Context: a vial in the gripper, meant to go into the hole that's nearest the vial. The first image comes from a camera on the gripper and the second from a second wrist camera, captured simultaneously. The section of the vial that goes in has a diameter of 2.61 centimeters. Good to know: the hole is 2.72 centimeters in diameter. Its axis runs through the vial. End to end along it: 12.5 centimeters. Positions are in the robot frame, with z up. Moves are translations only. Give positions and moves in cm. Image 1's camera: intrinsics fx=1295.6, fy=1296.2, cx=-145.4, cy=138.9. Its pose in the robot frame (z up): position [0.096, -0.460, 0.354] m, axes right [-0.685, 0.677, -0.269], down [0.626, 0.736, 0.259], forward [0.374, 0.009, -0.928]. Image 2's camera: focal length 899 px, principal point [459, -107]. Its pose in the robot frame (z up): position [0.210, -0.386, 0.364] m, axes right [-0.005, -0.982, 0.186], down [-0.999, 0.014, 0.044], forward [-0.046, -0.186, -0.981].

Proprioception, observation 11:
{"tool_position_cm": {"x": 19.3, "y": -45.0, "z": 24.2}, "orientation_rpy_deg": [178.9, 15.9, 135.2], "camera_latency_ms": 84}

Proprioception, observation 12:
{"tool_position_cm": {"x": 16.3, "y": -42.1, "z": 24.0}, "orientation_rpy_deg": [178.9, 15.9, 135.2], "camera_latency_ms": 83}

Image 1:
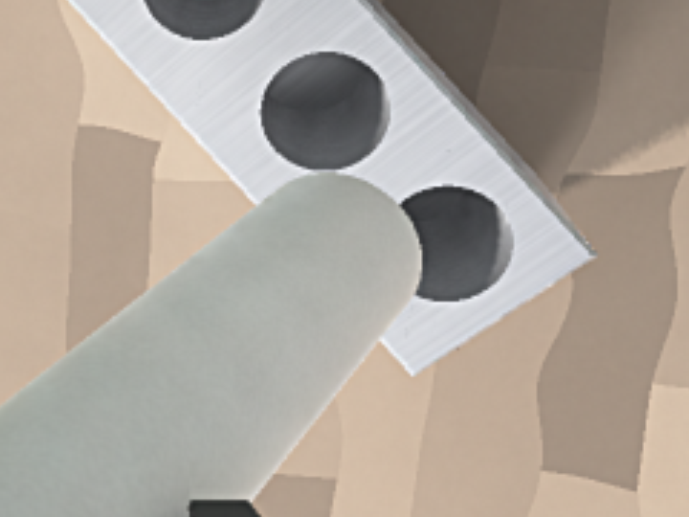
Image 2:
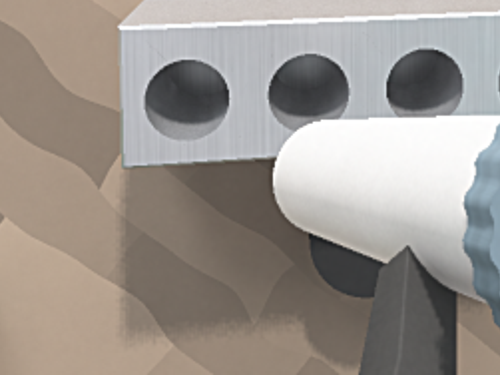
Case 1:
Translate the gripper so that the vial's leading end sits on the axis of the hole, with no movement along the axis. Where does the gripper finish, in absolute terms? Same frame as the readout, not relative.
{"x": 16.0, "y": -41.9, "z": 24.0}

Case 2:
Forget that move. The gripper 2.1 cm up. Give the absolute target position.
{"x": 16.3, "y": -42.1, "z": 26.1}
